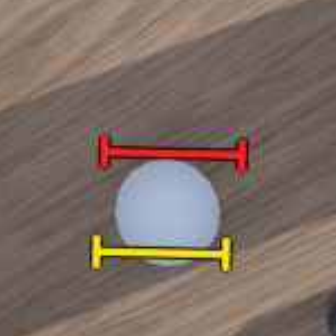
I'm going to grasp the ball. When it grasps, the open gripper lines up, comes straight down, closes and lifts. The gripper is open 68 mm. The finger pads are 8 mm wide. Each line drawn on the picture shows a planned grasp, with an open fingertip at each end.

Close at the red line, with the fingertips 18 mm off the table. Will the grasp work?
No
